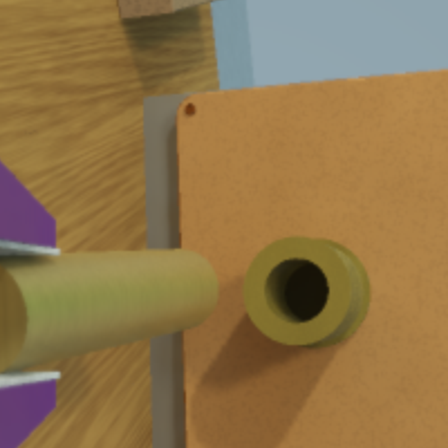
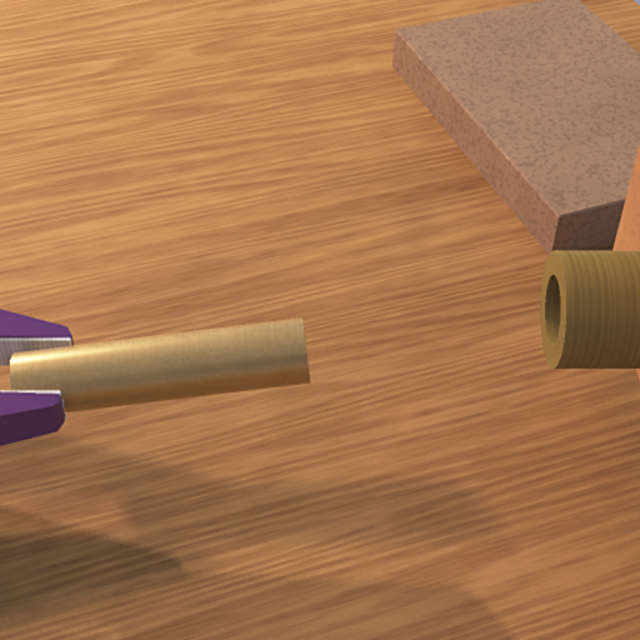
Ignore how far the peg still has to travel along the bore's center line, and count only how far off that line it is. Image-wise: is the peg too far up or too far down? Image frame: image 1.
Too far down
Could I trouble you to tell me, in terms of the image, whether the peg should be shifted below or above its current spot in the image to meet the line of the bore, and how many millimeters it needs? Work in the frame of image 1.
Above, 1 mm
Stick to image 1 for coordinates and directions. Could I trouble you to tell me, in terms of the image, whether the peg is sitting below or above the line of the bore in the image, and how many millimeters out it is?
Below, 1 mm
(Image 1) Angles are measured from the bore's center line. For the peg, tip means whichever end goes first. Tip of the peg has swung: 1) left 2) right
2
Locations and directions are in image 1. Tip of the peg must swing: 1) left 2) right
1
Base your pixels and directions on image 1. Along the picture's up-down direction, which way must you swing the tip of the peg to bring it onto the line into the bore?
Downward
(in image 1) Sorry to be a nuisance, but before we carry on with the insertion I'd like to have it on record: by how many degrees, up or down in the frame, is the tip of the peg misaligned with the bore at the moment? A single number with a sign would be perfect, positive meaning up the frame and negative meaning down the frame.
+4.3°
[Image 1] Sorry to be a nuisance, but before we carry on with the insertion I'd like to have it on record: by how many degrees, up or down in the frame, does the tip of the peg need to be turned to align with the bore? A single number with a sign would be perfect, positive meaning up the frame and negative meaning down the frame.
-4.3°
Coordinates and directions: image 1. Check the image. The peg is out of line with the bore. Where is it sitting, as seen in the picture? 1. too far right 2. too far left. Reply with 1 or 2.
2
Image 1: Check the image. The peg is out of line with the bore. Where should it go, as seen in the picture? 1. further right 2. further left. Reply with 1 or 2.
1
